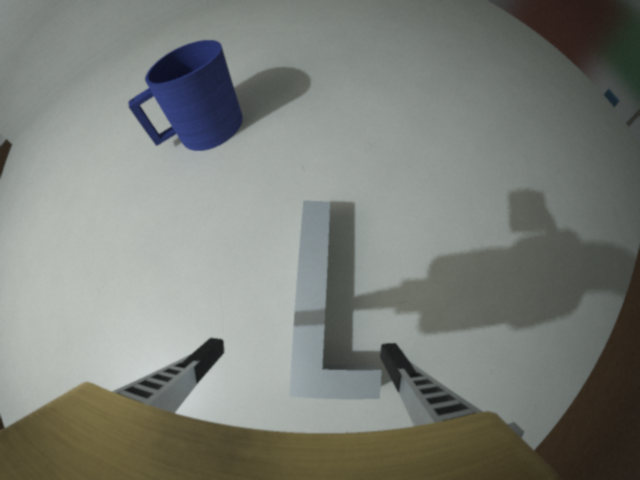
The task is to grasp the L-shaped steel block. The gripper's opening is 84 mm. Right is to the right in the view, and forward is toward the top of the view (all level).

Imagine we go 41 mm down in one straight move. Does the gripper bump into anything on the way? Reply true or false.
false
